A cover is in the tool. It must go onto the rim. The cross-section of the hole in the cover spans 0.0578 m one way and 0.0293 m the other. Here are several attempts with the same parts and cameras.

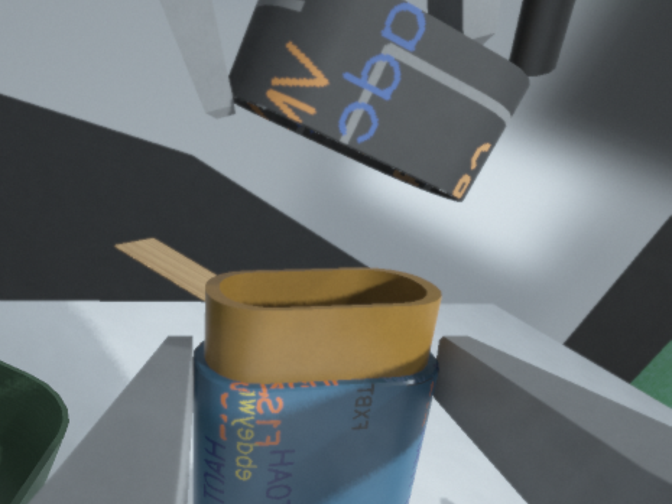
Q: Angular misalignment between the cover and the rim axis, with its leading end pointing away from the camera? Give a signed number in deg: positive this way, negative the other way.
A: -9
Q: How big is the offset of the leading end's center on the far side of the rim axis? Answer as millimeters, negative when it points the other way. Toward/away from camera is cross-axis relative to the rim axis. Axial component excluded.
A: 7.4
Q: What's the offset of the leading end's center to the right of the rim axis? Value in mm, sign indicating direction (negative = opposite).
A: 1.2
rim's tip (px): (322, 286)

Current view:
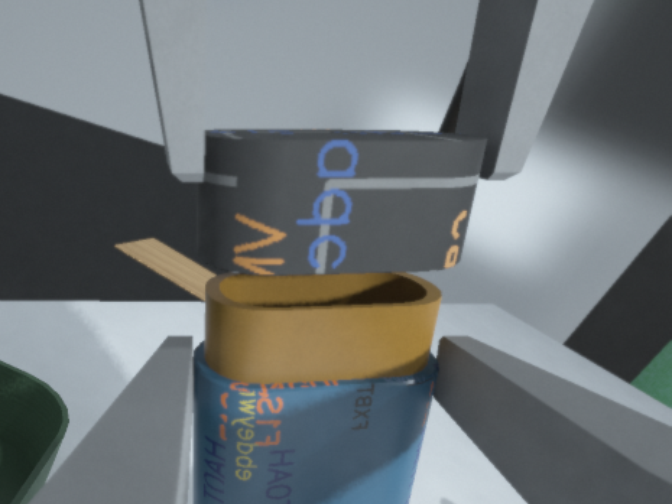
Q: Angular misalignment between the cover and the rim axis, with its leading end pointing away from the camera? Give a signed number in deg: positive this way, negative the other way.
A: 0
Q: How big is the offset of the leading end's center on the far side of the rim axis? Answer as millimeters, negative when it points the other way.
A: 0.0
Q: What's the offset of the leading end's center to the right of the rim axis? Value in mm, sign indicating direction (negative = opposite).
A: 0.0
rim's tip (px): (322, 286)
